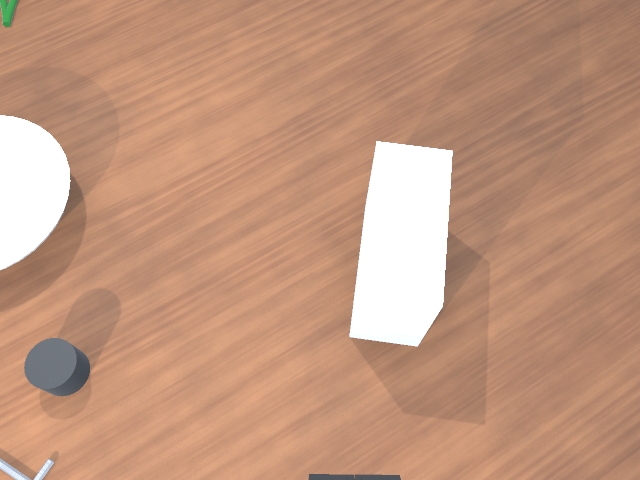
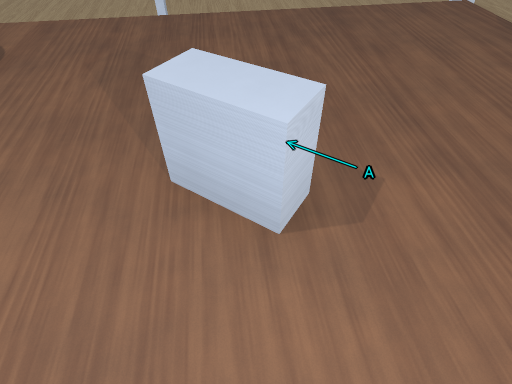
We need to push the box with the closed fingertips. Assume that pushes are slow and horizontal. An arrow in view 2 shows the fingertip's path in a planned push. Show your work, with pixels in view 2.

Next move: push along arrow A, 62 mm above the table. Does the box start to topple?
Center of mass: [235, 140]
Path: [356, 167] to [287, 142]
The push is 62 mm up, and the edge of the base is 50 mm past the center of mass.
Tipping takes table friction over about 0.8, and most tables have less.
Answer: No.
